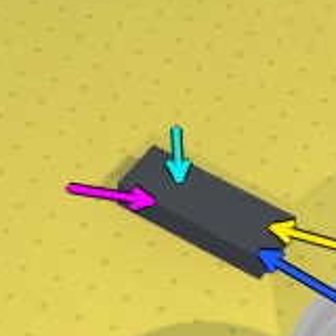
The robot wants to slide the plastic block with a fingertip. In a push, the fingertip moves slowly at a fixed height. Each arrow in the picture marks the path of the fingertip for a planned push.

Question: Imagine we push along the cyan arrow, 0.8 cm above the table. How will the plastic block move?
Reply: It slides, and turns counterclockwise by about 15° (seen from above).
